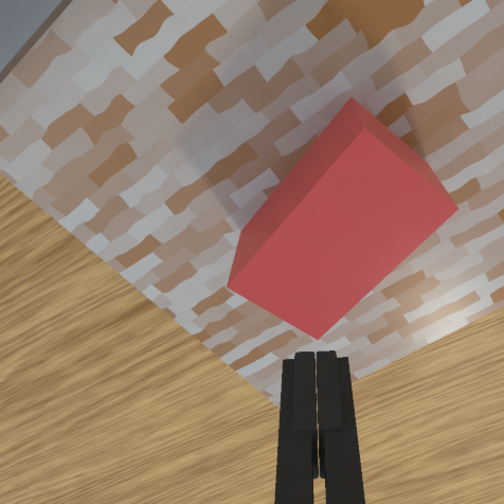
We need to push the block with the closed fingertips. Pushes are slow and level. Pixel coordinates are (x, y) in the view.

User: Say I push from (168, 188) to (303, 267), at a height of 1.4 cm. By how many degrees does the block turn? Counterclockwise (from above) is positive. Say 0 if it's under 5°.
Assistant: 44
